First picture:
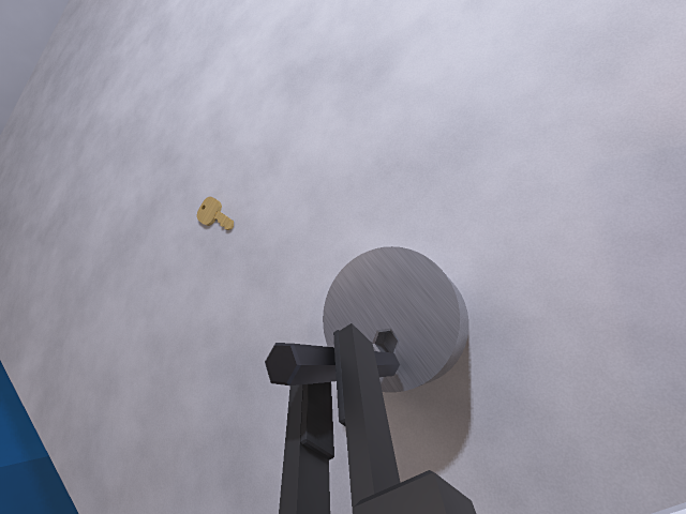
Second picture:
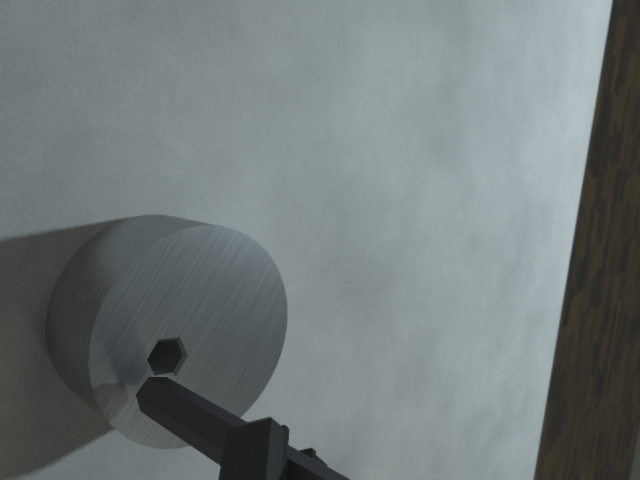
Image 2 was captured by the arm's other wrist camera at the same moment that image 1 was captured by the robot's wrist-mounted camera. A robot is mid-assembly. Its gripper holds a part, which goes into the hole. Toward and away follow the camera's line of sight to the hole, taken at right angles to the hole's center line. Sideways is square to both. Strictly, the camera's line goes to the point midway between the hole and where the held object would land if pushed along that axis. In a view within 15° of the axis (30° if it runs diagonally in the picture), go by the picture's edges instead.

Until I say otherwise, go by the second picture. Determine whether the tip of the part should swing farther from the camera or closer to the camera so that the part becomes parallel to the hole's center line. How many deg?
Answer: Farther, 1 degree

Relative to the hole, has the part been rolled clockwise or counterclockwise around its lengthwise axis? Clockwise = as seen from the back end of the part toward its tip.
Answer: Clockwise

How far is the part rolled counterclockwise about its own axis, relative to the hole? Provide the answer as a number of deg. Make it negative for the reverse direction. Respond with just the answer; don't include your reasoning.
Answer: -9

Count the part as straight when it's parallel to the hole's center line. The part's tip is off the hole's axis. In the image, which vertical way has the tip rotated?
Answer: Down

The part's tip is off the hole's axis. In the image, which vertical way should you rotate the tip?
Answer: Up

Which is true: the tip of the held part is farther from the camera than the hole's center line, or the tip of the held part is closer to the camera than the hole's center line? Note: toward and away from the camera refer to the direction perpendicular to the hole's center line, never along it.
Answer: Closer

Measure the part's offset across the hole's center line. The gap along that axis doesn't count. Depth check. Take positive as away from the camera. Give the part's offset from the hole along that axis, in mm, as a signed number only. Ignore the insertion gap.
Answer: -1.7
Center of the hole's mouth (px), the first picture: [385, 342]
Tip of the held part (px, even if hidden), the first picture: [388, 363]
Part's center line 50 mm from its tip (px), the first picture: [321, 363]
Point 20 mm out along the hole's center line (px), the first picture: [365, 340]
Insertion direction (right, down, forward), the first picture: [0.46, 0.25, 0.85]
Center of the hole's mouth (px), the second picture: [167, 358]
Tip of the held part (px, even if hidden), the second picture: [152, 393]
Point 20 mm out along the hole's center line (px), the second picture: [211, 384]
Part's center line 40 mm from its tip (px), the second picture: [262, 460]
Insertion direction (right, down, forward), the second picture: [-0.70, -0.13, 0.70]
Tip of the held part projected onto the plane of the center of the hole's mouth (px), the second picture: [141, 385]
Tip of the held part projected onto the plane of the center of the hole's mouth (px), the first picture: [393, 363]

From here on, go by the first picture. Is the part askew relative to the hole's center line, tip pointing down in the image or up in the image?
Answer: Down
